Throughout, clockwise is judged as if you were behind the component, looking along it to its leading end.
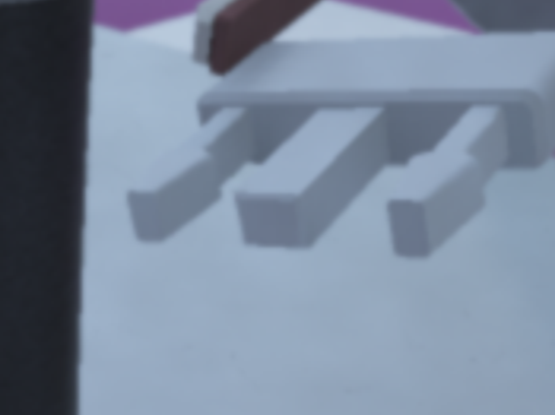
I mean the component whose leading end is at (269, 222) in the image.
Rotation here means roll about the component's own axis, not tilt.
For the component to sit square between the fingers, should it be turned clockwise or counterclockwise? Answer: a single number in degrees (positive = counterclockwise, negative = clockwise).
+16
